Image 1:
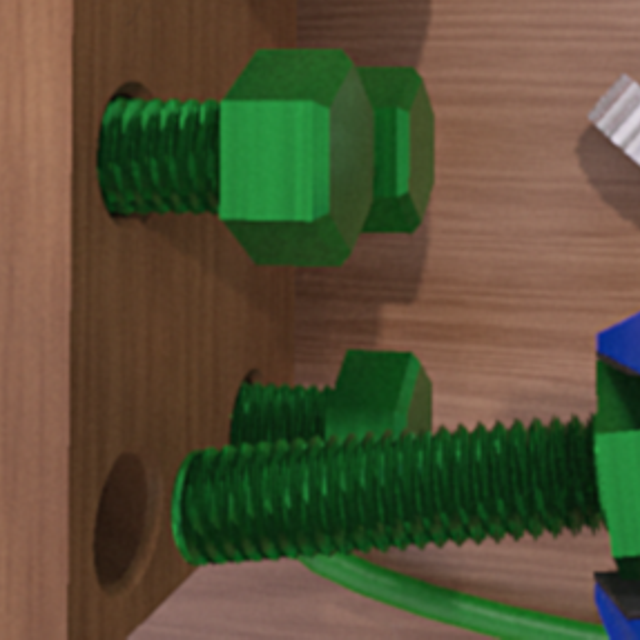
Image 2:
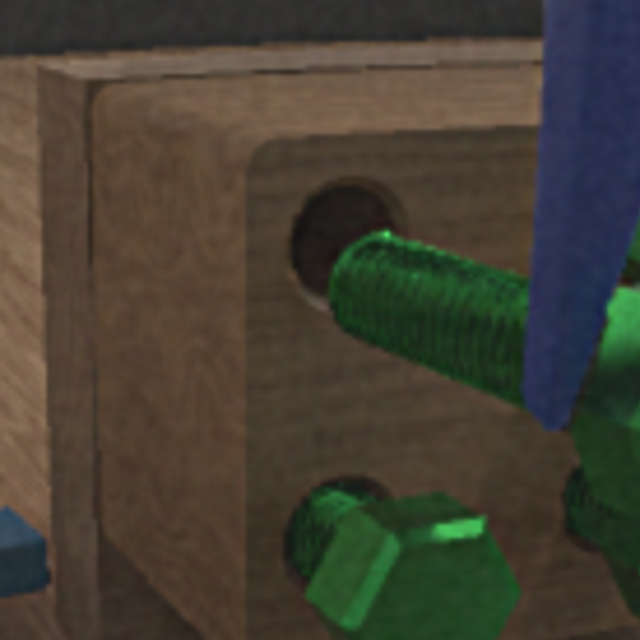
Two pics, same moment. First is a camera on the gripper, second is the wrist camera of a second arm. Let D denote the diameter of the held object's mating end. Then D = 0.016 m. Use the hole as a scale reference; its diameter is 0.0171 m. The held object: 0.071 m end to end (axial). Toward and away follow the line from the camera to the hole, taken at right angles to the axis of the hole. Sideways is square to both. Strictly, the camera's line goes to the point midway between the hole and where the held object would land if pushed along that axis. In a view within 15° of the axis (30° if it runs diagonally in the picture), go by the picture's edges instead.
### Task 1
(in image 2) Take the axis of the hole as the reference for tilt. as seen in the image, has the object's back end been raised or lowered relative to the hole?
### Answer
it's been raised.
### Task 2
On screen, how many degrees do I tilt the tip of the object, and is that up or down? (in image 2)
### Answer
4°, up
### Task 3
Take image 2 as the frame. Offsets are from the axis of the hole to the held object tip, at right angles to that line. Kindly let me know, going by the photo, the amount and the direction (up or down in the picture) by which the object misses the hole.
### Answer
Down, 4.0 mm
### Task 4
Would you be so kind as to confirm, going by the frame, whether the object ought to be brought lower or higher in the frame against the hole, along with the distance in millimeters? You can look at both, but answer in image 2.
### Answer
Higher, 4.0 mm
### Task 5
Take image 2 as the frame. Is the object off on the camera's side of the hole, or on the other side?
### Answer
the other side
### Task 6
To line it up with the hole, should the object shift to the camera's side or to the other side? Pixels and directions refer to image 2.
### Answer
the camera's side
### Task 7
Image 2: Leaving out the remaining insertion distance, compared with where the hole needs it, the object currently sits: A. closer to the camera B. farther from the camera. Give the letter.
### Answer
B
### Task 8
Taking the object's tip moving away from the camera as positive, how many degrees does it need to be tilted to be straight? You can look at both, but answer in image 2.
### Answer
7°
